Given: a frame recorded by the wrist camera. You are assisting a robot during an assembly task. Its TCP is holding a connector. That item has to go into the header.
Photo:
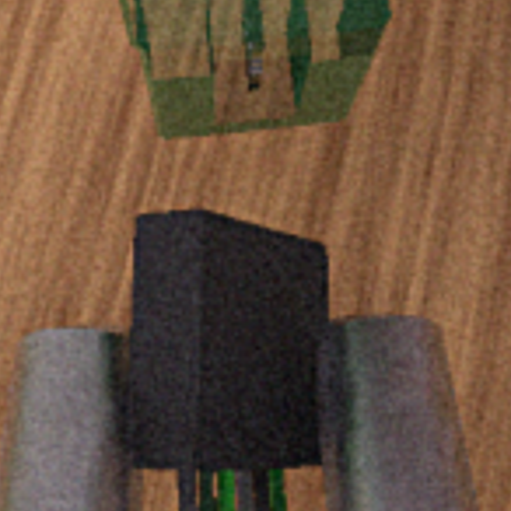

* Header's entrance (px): (259, 92)
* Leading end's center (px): (237, 229)
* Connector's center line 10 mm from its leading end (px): (235, 390)
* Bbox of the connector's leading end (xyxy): [134, 206, 327, 248]
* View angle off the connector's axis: 80 degrees
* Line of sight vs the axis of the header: 77 degrees
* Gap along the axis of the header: 7.8 mm
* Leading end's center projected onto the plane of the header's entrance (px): (225, 108)
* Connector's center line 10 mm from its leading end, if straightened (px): (254, 389)
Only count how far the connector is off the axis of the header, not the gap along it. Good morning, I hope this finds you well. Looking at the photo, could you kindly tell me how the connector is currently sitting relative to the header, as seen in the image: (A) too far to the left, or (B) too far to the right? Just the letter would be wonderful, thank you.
A
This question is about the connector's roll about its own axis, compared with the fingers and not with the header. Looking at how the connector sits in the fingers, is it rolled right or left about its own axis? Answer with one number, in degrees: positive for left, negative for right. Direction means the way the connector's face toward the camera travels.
31
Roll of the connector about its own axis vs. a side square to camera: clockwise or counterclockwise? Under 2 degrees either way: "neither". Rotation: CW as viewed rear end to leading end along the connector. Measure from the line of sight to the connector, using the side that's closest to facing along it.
Counterclockwise
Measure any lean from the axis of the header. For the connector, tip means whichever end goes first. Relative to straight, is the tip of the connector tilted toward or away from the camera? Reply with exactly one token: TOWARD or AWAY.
AWAY
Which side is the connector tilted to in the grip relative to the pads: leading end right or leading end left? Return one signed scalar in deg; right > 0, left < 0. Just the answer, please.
3
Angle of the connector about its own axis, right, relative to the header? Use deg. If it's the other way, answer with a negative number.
-31
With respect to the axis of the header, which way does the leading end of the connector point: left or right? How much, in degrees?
Right, 6 degrees
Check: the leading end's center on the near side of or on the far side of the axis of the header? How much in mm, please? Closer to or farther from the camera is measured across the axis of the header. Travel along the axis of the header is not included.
Far side, 3.3 mm
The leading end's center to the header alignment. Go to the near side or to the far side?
Near side
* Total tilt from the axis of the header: 7 degrees
